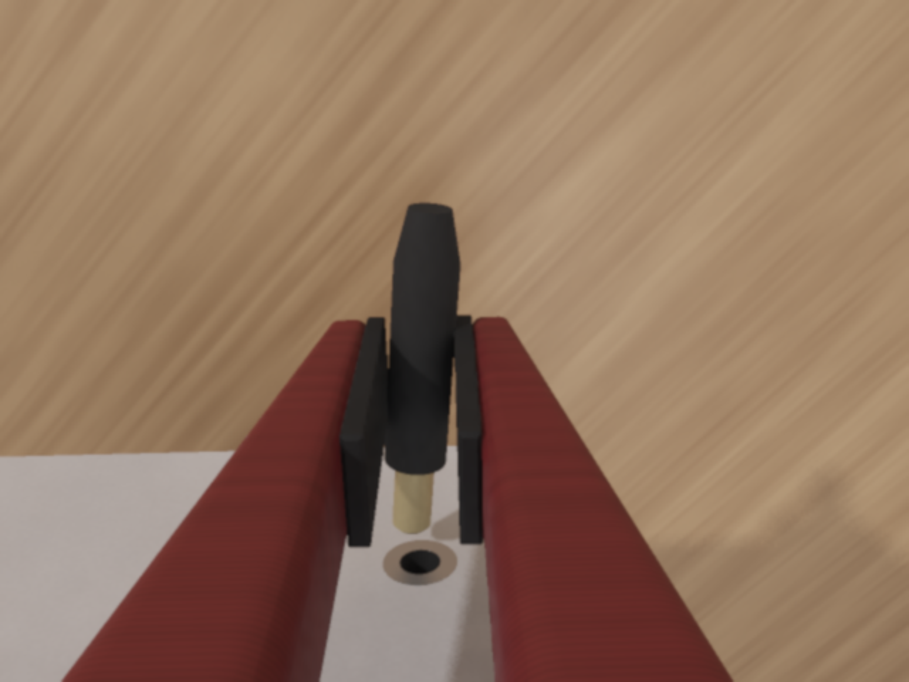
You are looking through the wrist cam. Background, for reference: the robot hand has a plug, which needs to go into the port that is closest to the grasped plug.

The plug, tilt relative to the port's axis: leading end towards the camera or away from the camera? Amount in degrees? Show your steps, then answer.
If it were straight, the plug would be seen about 56° from end-on
It's seen about 56° from end-on
Its rear end leans 56 - 56 = 0°
So: 0°

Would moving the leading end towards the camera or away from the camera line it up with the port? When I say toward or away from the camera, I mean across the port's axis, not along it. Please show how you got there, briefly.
Leading end at [411, 526], port at [420, 562]
Gap along the axis ≈ 4.3 mm
Pushed straight in, it lands at [412, 551]
Its miss has a component of 10.5 px away from the camera
Scale that way ≈ 4.2 px/mm
Offset = 10.5 / 4.2 = 2.5 mm
So: Towards

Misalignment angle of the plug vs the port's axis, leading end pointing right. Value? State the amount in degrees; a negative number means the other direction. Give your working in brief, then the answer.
Leading end at [411, 526]
30 mm back along its center line: [423, 331]
If it were straight, that would be at [402, 330]
The difference has a component of 20.6 px right
At about 7.71 px/mm, that's 20.6 / 7.71 = 2.7 mm
Its rear end leans asin(2.7 / 30) = 5° that way, so its leading end points left
So: -5
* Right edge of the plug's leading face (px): [424, 526]
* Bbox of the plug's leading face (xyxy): [397, 519, 424, 534]
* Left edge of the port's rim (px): [399, 563]
